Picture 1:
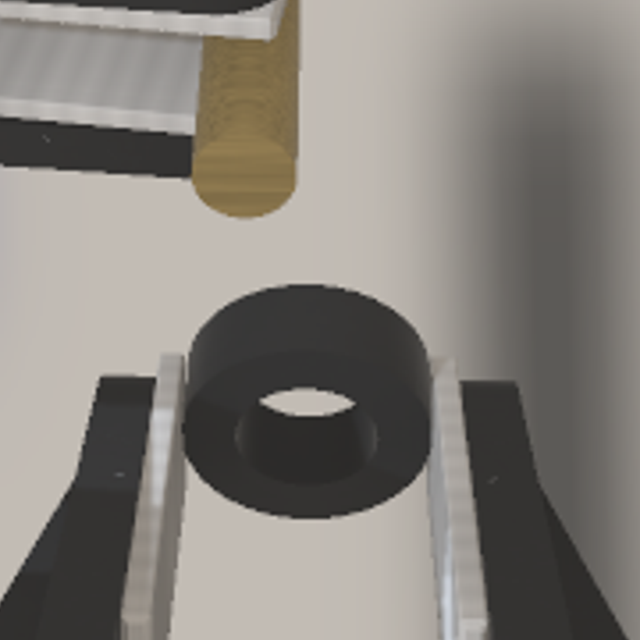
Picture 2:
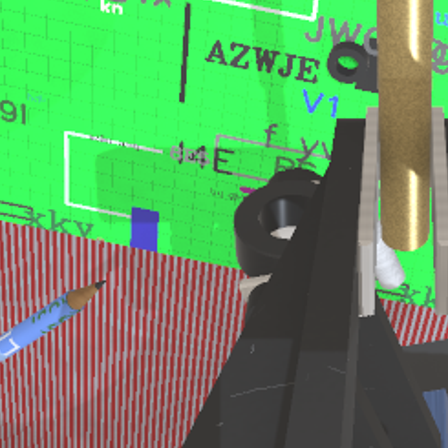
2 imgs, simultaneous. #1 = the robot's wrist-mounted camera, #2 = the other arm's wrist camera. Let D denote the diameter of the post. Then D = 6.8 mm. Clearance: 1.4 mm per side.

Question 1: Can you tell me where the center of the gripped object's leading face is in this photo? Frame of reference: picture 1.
(308, 369)
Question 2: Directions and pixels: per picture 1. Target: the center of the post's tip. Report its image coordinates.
(244, 176)
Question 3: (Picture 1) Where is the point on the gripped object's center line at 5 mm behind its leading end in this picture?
(306, 422)
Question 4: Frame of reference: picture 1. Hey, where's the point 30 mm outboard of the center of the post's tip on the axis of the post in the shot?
(225, 526)
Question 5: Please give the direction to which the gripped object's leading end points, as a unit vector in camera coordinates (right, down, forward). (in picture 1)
[0.04, -0.70, 0.71]
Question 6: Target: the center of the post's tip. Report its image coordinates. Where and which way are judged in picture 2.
(405, 234)
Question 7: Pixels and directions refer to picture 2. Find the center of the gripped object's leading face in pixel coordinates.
(292, 216)
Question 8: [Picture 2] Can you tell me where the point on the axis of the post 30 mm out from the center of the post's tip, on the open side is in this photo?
(405, 371)
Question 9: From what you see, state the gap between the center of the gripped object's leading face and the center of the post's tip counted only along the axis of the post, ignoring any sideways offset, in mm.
1
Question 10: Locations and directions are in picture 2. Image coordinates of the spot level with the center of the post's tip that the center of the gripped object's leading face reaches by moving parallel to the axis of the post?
(291, 213)
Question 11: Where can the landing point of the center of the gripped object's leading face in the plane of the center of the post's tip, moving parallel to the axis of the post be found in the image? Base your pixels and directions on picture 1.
(308, 364)
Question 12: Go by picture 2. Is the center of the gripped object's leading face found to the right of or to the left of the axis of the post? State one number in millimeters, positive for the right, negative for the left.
-16
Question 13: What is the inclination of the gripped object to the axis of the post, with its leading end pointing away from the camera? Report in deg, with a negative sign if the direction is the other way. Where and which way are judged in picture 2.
0.4
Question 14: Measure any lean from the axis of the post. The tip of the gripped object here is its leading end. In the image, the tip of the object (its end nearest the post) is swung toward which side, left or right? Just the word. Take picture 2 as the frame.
right
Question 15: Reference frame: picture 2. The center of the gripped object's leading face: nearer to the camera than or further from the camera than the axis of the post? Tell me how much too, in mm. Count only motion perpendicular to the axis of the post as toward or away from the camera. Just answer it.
5 mm further
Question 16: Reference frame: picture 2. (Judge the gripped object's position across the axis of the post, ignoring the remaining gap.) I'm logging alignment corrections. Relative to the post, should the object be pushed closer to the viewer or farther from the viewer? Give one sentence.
It should be pushed closer to the viewer.
